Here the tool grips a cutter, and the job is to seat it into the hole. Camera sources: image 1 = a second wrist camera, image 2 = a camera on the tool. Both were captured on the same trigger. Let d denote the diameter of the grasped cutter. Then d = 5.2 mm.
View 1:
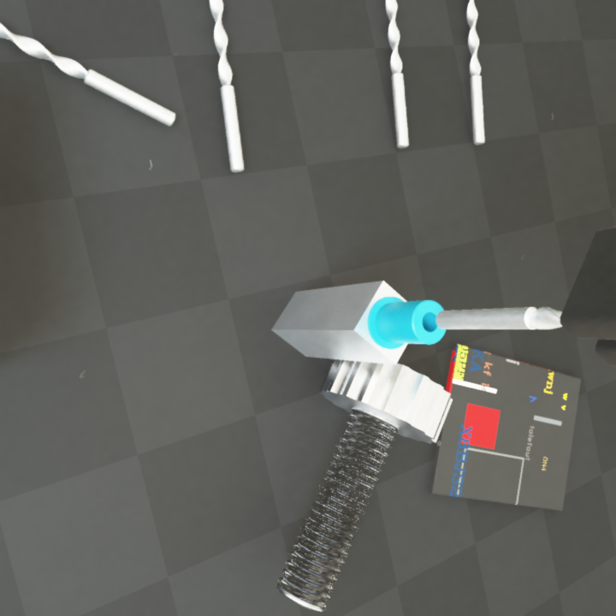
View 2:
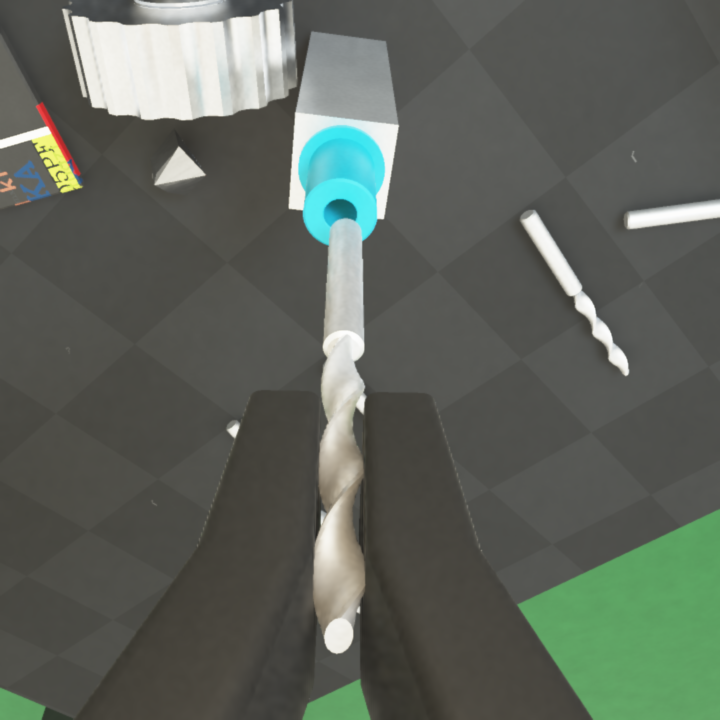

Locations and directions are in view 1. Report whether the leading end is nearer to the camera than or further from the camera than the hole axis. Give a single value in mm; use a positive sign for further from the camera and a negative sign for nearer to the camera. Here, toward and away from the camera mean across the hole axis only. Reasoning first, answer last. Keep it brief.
View 1: leading end at [442, 320], hole at [430, 322]
View 2: leading end at [345, 231], hole at [340, 215]
Let g be the gap along the axis, d the offset away from view 1's camera, and s the offset downward in view 1
s ≈ -0.5 mm
In view 1 it looks 3.1 mm out along the axis: 0.63 g + 0.78 d = 3.1
In view 2 it looks 1.0 mm across the axis (right is positive): -0.85 d - 0.53 s = 1.0
Solving: g = 6.0 mm, d = -0.9 mm
=> -0.9
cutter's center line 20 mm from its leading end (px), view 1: [495, 319]
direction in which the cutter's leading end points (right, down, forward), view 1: [-0.46, 0.03, 0.89]
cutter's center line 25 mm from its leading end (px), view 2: [344, 318]
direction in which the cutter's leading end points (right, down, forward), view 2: [-0.01, -0.61, 0.79]
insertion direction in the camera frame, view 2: [-0.01, -0.61, 0.79]
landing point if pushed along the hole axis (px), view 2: [345, 215]
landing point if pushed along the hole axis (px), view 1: [428, 320]
